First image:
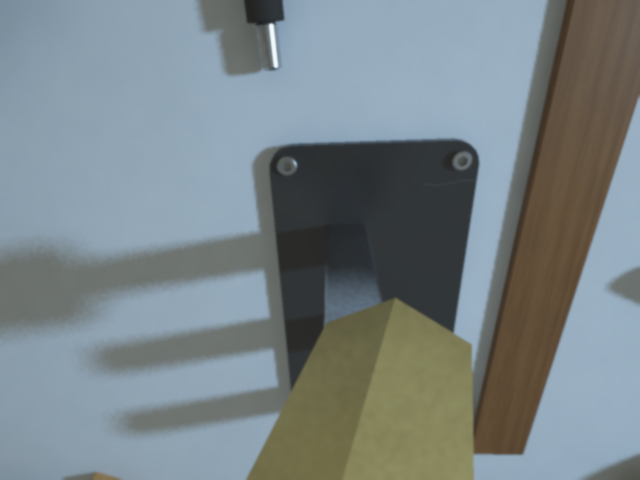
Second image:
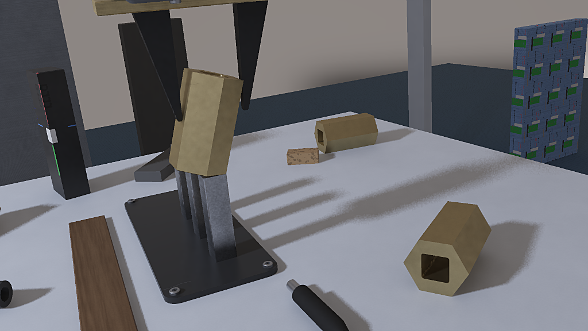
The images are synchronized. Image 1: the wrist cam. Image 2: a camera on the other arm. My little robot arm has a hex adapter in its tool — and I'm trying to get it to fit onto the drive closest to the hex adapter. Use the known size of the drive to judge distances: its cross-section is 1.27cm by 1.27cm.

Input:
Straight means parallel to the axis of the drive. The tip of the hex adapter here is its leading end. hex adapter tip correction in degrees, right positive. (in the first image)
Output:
-17
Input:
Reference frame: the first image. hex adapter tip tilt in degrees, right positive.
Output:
17
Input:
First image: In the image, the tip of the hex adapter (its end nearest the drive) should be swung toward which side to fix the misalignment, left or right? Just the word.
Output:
left
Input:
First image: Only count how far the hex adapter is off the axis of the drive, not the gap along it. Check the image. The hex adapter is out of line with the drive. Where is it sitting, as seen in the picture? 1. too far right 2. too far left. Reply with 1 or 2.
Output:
1
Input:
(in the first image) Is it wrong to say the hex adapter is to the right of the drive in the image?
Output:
No
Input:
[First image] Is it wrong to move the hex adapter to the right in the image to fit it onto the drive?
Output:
Yes
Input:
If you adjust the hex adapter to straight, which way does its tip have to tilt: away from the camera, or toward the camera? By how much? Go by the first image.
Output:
Toward the camera, 4 degrees
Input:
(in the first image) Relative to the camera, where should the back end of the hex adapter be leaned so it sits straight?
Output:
Away from the camera
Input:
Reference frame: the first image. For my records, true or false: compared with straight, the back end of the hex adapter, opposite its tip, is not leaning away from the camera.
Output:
True
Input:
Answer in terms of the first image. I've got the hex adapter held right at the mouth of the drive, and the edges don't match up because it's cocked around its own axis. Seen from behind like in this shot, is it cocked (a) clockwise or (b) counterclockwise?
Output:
b
